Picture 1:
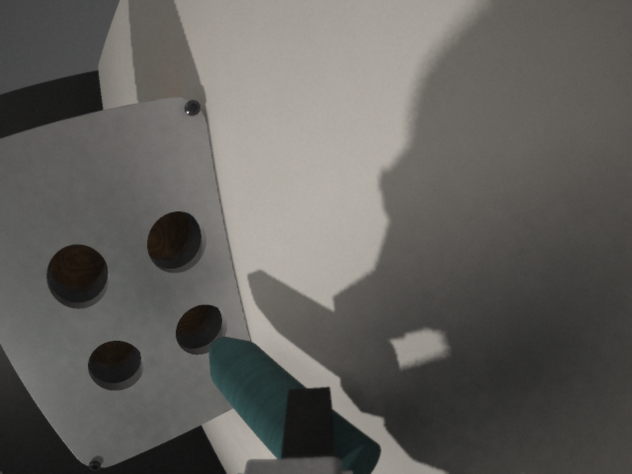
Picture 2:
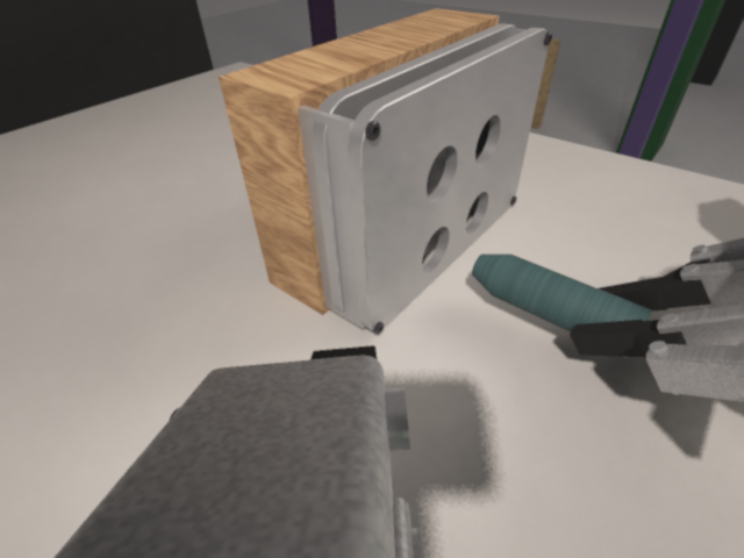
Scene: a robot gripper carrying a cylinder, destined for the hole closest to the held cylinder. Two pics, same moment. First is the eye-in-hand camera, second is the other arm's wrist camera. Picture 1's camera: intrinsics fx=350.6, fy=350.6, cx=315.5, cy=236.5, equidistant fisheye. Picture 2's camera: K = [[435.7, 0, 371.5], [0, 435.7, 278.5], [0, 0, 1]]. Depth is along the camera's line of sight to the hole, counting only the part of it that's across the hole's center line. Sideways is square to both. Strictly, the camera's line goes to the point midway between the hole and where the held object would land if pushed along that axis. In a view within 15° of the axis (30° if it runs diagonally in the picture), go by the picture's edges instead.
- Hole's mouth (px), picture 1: (202, 330)
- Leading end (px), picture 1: (222, 349)
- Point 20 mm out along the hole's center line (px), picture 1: (221, 352)
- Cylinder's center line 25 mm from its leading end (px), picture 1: (254, 384)
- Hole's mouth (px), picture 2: (436, 249)
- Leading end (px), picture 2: (478, 264)
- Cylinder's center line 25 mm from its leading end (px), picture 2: (528, 286)
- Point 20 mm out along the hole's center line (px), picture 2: (471, 265)
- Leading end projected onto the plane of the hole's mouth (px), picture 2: (438, 247)
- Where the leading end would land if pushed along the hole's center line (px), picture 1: (201, 325)
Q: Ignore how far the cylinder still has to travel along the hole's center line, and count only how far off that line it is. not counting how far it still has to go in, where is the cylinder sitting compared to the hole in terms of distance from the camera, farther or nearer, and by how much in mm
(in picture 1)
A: nearer, 2.2 mm
